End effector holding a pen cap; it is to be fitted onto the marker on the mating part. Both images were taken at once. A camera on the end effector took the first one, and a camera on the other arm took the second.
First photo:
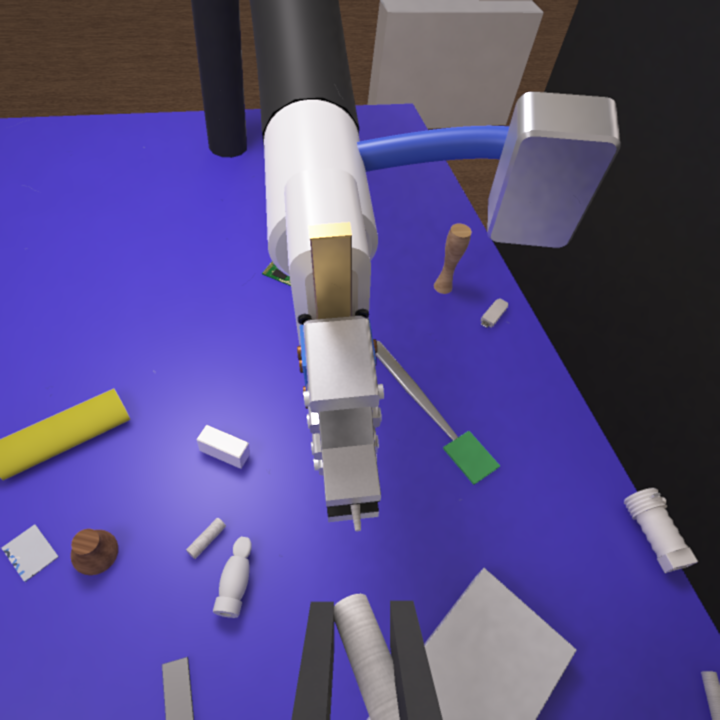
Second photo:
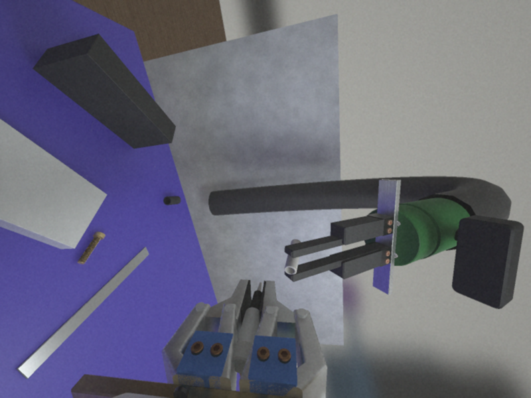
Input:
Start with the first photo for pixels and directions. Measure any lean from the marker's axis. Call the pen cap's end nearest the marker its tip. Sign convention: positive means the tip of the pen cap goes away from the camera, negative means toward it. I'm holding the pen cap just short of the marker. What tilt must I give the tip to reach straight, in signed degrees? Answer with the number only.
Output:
-9
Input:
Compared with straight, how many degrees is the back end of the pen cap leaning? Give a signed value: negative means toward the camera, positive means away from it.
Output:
-9°
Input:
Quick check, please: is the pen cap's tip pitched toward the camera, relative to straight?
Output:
No
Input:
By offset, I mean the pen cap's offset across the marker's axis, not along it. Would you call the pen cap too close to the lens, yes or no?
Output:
Yes
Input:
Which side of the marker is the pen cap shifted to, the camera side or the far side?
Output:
The camera side, 19 mm.
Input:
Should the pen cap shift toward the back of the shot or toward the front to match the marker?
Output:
Toward the back
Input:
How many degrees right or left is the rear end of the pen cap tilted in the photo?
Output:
16° right.
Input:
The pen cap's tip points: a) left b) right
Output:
a
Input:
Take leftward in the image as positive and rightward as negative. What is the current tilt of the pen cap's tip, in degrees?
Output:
16°
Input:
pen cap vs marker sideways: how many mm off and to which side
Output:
5 mm, left
